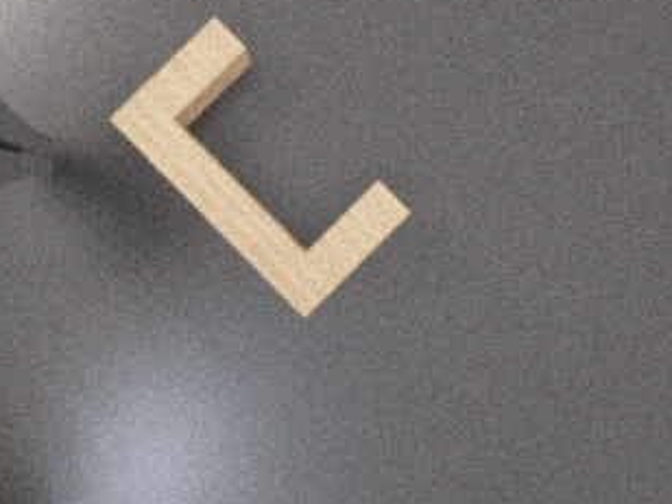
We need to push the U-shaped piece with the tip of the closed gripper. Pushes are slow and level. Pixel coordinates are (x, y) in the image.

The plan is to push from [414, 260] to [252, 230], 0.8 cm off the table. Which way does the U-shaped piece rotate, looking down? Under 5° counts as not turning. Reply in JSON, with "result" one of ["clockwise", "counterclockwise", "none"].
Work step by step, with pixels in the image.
In the image, it goes mostly left.
The center of mass is at [248, 181].
The push's line passes below the center of mass.
Pushing left, below the center of mass, turns it clockwise.
Answer: {"result": "clockwise"}
